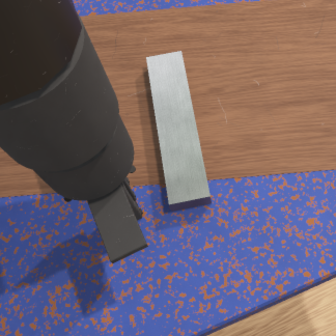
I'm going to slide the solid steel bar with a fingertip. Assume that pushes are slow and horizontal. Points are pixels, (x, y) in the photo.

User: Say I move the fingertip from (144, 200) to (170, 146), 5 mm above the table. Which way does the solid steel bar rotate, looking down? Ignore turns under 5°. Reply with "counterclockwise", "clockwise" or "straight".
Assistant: counterclockwise
